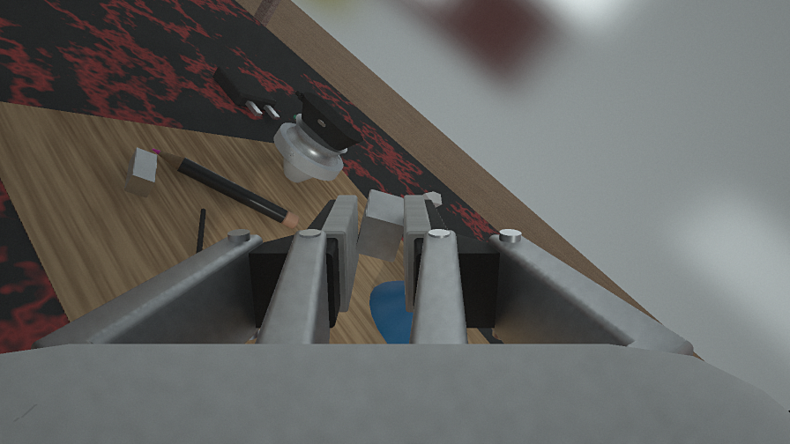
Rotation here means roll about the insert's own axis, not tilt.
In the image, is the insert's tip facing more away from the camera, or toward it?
Away
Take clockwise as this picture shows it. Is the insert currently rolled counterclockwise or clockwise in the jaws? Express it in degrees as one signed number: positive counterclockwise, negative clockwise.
-16
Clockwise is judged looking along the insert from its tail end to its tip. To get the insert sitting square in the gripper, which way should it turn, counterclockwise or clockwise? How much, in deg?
16° counterclockwise
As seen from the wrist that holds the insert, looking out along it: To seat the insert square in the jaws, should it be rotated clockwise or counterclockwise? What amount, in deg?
16° counterclockwise
